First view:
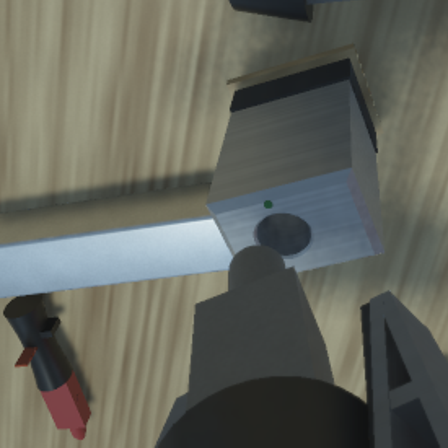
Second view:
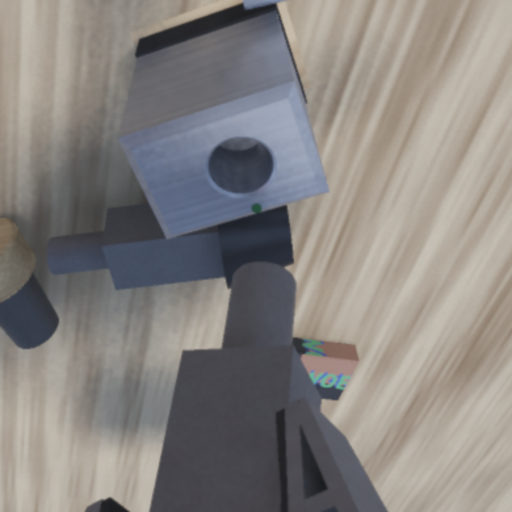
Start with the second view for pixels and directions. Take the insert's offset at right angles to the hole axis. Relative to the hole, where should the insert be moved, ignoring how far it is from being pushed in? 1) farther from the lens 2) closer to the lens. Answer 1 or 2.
2
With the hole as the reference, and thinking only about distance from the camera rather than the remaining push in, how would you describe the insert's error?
Further from the camera than the target
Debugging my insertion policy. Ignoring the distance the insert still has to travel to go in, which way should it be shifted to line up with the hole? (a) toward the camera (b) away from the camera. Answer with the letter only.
a
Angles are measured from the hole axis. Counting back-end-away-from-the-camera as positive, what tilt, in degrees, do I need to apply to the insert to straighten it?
-14 degrees
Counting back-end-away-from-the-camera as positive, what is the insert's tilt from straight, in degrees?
14 degrees
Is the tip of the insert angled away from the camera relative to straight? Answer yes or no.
no
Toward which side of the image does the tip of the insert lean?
Right
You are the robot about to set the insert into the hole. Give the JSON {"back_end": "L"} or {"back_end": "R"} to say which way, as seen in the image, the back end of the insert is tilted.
{"back_end": "L"}
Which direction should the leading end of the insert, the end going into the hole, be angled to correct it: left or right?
left
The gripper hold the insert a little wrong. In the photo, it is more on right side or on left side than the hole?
Right side
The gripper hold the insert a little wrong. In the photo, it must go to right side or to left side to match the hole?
Left side
